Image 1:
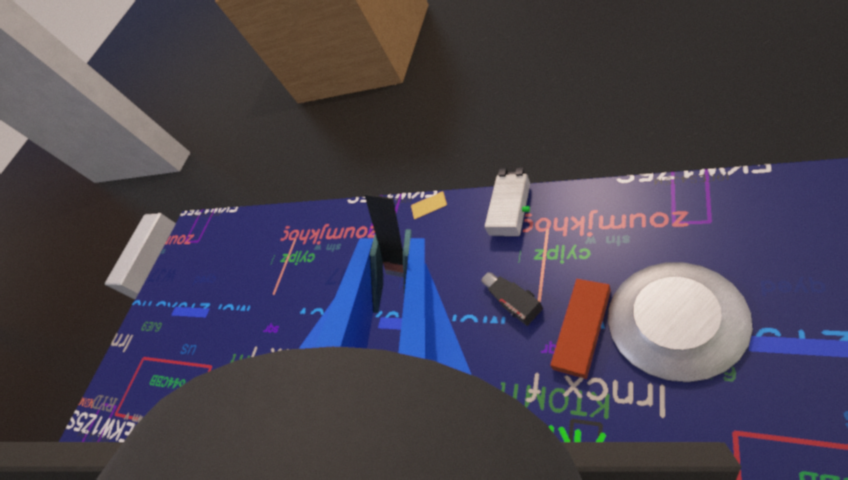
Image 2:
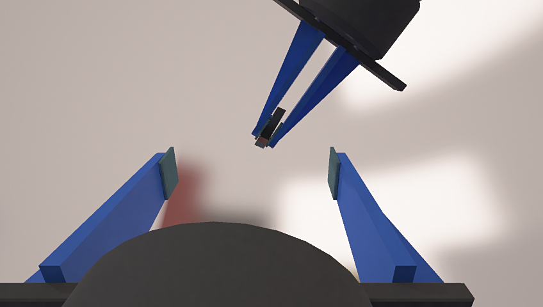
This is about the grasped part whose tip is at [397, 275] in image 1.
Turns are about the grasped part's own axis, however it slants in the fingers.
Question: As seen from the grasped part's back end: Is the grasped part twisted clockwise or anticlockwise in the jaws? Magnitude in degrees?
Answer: clockwise, 12 degrees
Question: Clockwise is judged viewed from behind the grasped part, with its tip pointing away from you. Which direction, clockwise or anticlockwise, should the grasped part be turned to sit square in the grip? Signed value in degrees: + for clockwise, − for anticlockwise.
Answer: -12
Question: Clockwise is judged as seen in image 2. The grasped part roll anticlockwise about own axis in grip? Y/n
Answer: yes
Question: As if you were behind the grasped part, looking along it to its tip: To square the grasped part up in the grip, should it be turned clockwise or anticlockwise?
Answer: anticlockwise
